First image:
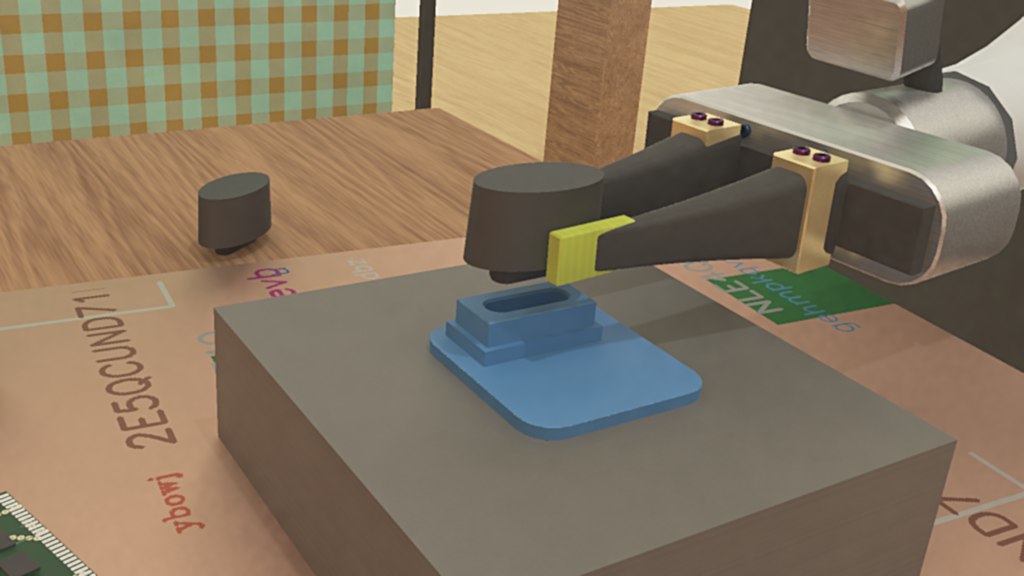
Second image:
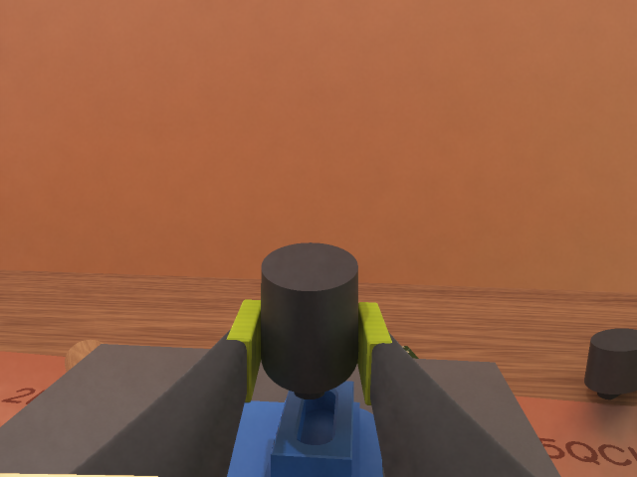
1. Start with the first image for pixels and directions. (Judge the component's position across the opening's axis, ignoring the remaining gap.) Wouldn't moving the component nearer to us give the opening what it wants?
No

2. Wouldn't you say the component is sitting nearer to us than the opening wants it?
Yes

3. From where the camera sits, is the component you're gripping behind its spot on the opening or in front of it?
In front

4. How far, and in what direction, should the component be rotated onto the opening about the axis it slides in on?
5 degrees clockwise

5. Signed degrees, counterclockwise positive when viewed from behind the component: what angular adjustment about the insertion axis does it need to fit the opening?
-5
